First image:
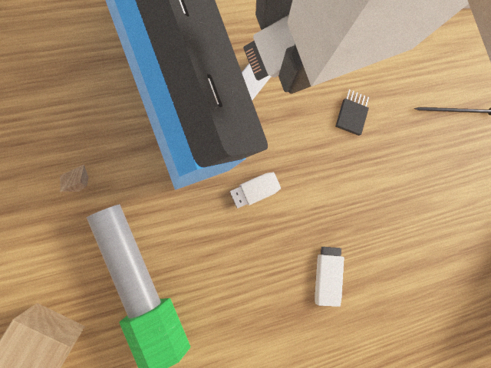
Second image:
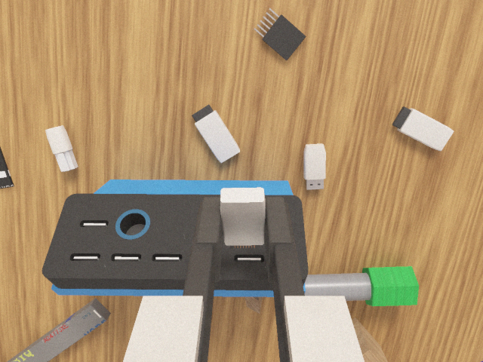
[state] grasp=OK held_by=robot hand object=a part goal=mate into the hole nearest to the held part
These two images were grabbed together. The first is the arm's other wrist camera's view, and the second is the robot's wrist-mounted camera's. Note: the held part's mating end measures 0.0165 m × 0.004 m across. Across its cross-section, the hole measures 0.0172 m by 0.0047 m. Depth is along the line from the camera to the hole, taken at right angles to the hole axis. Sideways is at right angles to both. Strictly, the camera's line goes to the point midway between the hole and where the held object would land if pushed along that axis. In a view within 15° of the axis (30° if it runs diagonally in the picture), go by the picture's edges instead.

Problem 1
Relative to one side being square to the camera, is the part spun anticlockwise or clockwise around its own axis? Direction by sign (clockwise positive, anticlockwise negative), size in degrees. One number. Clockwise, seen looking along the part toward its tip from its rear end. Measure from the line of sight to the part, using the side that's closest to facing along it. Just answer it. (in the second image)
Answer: +2

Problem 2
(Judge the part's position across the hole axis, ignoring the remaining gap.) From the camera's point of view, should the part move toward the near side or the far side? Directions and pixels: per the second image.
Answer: Toward the far side.

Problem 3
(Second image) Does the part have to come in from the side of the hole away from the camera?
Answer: No

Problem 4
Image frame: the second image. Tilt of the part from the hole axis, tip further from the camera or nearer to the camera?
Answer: Nearer

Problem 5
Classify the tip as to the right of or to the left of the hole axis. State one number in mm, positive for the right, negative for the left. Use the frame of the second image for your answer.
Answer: -2.6
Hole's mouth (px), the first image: (214, 90)
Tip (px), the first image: (250, 63)
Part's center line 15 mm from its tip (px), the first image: (280, 47)
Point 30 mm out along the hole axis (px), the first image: (269, 62)
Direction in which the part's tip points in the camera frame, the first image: [-0.85, 0.35, 0.39]
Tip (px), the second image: (244, 244)
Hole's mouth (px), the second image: (249, 258)
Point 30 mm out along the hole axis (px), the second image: (250, 233)
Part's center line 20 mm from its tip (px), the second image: (243, 224)
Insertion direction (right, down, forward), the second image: [0.00, 0.59, 0.81]
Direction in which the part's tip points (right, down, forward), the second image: [0.03, 0.61, 0.79]
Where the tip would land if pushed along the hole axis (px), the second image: (244, 262)
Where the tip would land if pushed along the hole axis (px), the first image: (210, 85)

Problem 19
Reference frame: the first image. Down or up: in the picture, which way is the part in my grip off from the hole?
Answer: up

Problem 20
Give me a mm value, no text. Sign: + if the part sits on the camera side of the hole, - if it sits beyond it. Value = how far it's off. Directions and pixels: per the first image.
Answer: 1.7
